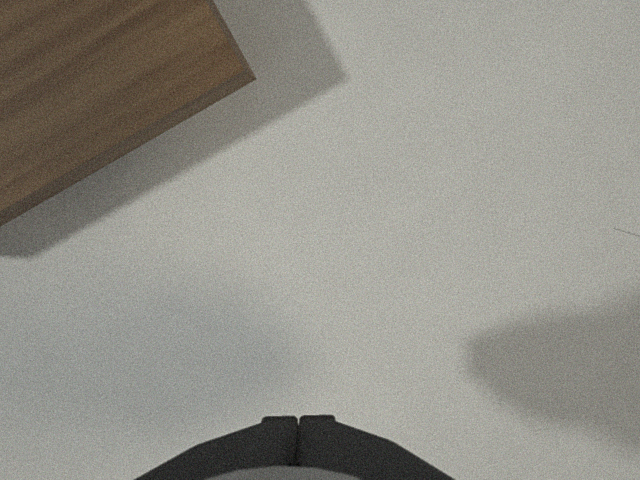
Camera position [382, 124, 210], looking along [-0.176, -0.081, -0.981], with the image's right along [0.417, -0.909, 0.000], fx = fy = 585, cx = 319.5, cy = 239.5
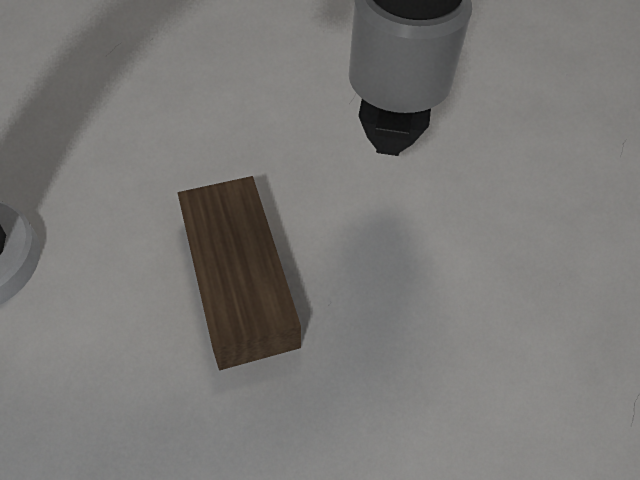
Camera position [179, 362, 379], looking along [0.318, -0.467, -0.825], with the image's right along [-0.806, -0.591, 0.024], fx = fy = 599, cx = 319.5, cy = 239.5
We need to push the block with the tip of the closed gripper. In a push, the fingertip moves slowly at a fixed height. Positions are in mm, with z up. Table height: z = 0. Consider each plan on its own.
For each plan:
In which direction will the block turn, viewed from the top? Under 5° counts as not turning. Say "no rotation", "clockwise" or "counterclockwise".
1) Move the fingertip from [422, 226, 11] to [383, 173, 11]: clockwise
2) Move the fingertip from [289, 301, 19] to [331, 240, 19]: no rotation
